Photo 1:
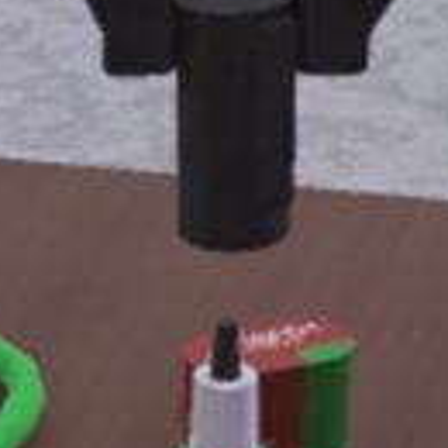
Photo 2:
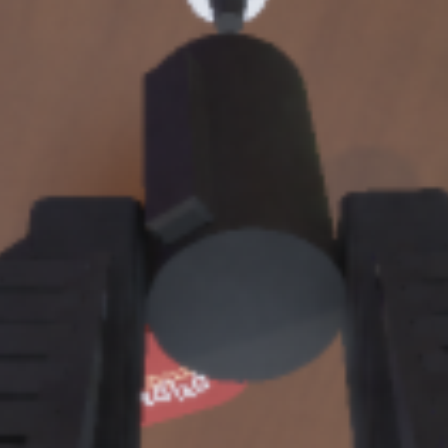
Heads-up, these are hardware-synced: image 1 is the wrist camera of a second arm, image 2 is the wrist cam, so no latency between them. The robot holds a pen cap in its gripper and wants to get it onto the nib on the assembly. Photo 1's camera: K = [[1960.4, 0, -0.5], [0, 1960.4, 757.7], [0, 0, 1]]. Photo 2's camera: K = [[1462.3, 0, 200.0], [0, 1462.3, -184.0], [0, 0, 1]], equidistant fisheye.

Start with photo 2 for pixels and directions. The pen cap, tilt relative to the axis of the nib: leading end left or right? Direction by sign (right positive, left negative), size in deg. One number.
-2
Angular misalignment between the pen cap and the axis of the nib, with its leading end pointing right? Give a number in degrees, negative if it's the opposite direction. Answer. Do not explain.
-2
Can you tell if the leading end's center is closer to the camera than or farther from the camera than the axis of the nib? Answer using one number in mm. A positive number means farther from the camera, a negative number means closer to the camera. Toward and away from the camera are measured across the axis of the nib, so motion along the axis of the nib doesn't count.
1
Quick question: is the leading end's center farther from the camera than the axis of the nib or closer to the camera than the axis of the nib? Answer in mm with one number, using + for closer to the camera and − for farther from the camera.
-1
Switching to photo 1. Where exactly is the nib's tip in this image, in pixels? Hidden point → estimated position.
(227, 321)
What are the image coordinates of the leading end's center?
(234, 230)
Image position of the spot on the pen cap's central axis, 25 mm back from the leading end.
(234, 23)
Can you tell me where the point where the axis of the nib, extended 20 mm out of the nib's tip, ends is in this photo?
(233, 166)
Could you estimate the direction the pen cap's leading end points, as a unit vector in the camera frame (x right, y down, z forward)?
[0.07, 0.79, 0.61]
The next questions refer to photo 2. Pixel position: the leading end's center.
(226, 102)
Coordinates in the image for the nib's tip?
(229, 25)
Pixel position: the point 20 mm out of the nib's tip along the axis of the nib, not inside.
(233, 142)
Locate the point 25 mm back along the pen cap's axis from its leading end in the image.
(244, 280)
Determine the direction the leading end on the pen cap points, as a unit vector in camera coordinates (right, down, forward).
[-0.04, -0.33, 0.94]
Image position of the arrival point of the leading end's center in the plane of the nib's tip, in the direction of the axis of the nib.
(223, 38)
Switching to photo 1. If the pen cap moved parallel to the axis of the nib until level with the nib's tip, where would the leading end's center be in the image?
(230, 316)
